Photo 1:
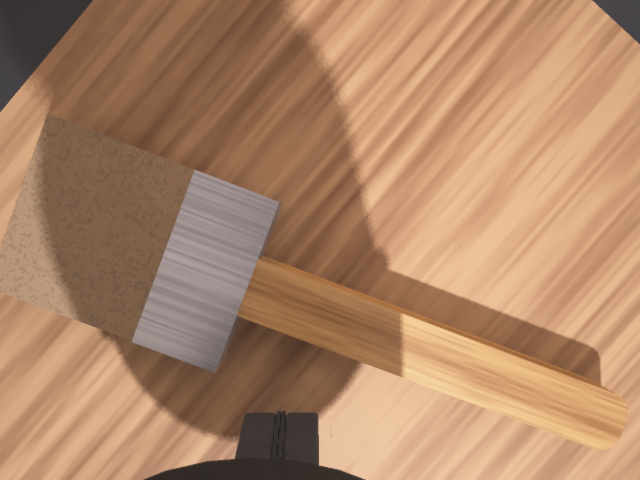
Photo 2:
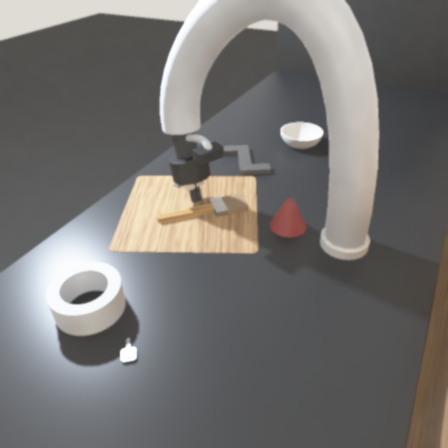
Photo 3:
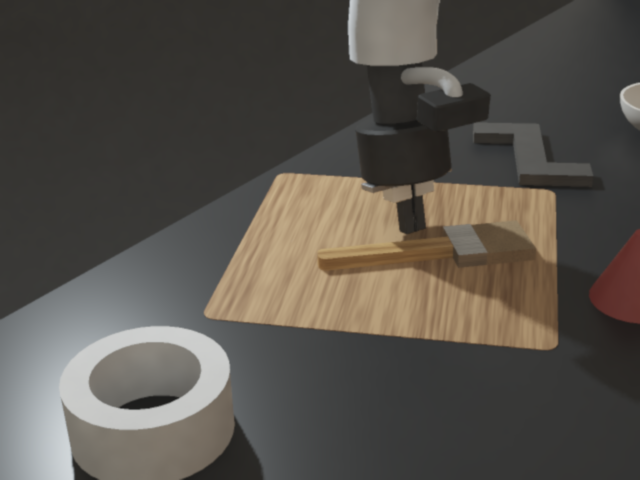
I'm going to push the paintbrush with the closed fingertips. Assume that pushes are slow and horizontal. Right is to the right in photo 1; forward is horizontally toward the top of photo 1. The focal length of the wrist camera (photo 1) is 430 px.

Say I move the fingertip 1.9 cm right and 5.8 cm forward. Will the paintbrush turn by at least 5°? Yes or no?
Yes

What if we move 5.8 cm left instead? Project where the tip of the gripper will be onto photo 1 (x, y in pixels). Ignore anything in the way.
[96, 429]

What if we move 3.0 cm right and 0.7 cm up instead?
[379, 438]

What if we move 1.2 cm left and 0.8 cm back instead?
[245, 452]

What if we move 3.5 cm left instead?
[169, 429]
